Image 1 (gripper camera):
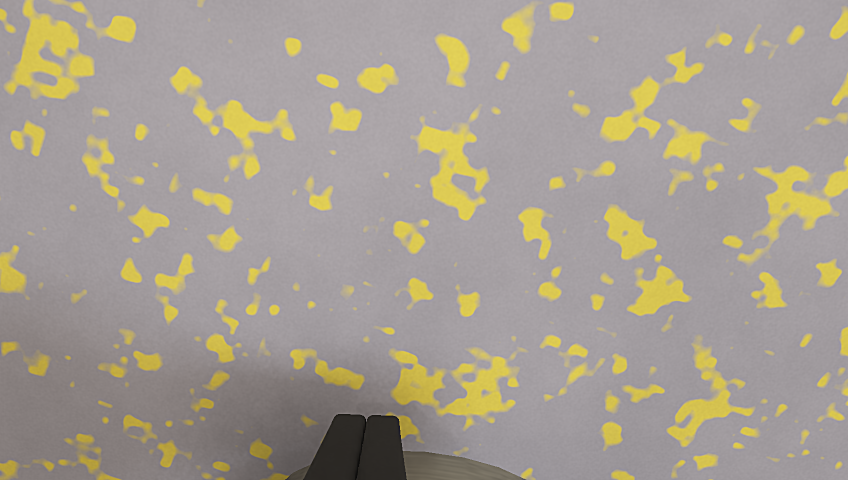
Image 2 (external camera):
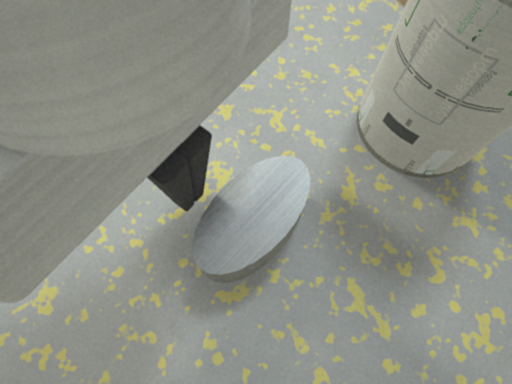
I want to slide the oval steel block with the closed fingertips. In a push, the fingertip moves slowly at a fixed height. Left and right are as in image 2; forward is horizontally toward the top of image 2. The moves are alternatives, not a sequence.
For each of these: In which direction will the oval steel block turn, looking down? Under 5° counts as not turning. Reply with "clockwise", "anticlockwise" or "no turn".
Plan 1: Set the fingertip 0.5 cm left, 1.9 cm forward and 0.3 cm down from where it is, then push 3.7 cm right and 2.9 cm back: no turn
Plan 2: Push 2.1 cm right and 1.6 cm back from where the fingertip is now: anticlockwise
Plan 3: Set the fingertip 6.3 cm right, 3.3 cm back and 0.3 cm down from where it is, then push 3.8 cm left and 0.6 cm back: clockwise
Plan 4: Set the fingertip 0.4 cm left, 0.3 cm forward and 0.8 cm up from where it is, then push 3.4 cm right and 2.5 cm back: anticlockwise
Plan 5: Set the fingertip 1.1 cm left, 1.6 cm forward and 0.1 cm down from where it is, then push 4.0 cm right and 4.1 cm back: anticlockwise
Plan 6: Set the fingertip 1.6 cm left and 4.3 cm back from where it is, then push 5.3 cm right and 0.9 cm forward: anticlockwise
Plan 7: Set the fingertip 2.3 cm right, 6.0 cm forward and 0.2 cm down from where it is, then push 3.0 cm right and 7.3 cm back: clockwise
